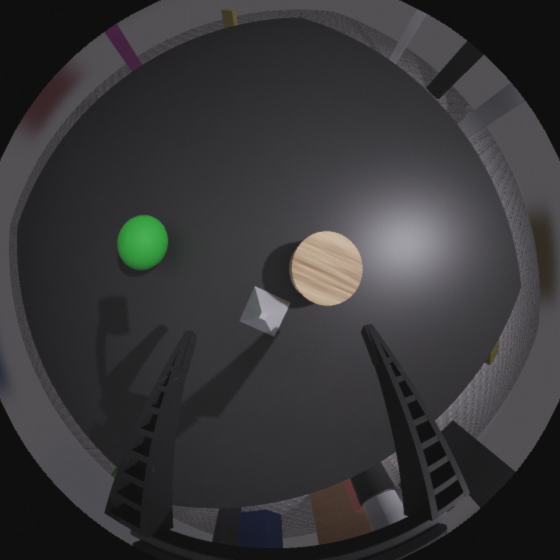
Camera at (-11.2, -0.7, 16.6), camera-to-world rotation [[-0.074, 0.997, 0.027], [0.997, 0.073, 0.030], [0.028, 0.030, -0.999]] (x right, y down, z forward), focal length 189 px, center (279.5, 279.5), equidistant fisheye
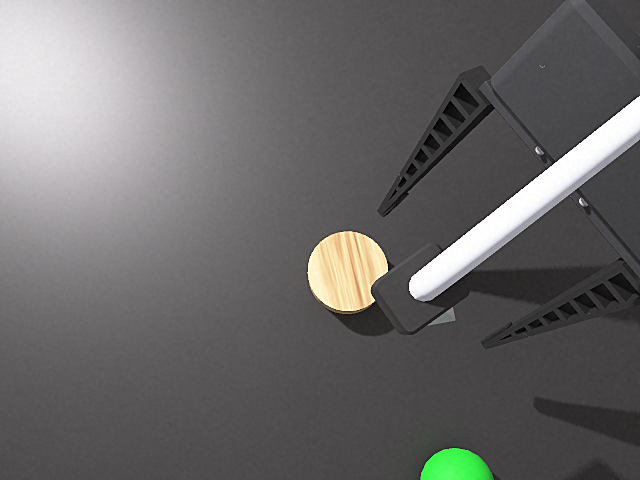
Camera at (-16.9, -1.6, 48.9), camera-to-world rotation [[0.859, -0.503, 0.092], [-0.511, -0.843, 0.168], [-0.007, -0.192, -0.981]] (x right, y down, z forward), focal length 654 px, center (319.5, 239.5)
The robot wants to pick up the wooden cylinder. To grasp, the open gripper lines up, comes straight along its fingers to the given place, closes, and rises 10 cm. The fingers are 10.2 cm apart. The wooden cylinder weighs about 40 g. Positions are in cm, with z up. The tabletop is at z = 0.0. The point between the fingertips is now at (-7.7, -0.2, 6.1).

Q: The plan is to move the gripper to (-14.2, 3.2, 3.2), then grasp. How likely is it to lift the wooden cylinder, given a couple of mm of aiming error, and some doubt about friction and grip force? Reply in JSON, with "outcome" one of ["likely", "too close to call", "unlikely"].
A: {"outcome": "unlikely"}

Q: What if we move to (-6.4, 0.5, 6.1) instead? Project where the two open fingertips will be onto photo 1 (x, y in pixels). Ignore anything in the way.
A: (207, 355) and (368, 347)

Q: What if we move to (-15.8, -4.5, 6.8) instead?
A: (145, 202) and (305, 184)
